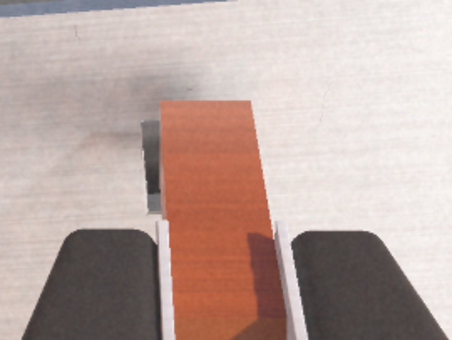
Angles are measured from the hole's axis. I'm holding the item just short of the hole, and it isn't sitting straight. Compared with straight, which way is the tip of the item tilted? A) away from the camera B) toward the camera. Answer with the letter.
B
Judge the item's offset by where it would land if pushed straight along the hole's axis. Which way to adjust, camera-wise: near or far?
Far.
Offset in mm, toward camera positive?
3.7 mm
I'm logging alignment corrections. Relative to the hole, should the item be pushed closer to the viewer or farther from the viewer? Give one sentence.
It should be pushed farther from the viewer.
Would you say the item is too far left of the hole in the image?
No
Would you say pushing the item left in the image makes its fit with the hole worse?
No
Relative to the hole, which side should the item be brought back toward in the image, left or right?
Left
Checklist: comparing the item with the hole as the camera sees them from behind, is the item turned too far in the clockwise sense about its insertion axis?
Yes
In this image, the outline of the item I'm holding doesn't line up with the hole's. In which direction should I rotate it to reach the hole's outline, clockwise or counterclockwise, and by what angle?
Counterclockwise, 4°.
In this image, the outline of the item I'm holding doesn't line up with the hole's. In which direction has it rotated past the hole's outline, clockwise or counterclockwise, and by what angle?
Clockwise, 4°.
